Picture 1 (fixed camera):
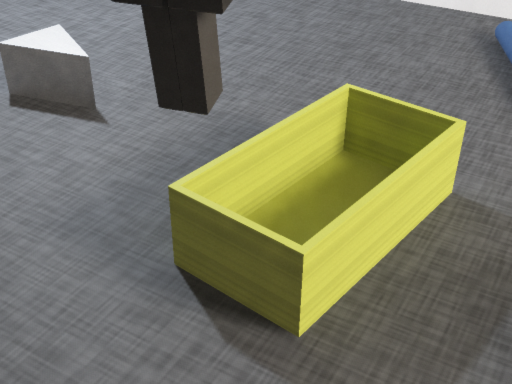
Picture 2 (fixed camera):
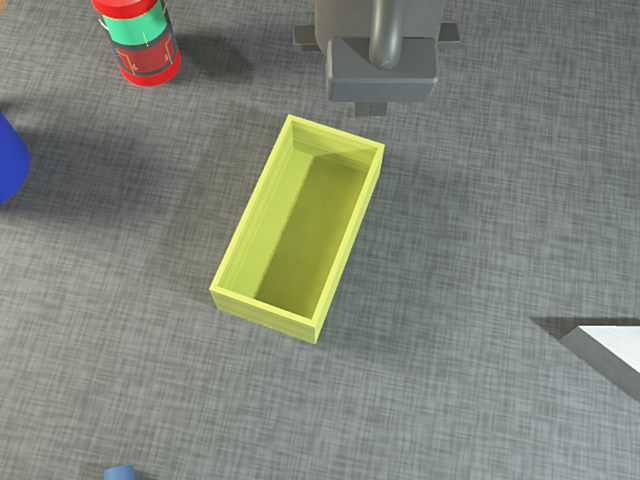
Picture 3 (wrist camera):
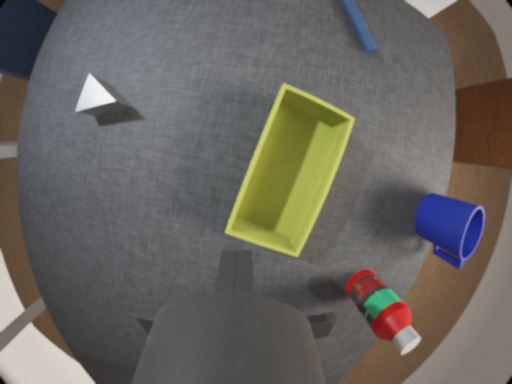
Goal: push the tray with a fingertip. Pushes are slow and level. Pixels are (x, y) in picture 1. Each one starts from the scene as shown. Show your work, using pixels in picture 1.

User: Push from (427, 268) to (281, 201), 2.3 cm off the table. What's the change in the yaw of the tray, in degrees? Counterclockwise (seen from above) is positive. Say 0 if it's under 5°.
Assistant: Center of mass: (326, 198)
Looking along the push, its line passes 2.4 cm left of the center of mass.
Pushing on the left turns it clockwise.
Answer: -34

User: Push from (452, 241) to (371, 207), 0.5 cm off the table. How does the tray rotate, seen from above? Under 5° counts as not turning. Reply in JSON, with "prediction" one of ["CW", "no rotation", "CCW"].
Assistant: Center of mass: (326, 198)
Looking along the push, its line passes 2.5 cm right of the center of mass.
Pushing on the right turns it counterclockwise.
Answer: {"prediction": "CCW"}

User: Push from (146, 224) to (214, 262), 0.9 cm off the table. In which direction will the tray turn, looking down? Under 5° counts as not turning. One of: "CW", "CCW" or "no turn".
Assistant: Center of mass: (326, 198)
Looking along the push, its line passes 7.0 cm right of the center of mass.
Pushing on the right turns it counterclockwise.
Answer: CCW

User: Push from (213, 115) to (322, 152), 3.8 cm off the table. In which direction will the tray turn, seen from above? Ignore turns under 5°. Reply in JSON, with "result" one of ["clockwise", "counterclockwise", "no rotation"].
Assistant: Center of mass: (326, 198)
Looking along the push, its line passes 1.0 cm left of the center of mass.
Pushing on the left turns it clockwise.
Answer: {"result": "clockwise"}

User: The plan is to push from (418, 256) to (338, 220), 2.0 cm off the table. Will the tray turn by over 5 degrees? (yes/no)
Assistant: Center of mass: (326, 198)
Looking along the push, its line passes 1.5 cm left of the center of mass.
Pushing on the left turns it clockwise.
Answer: yes
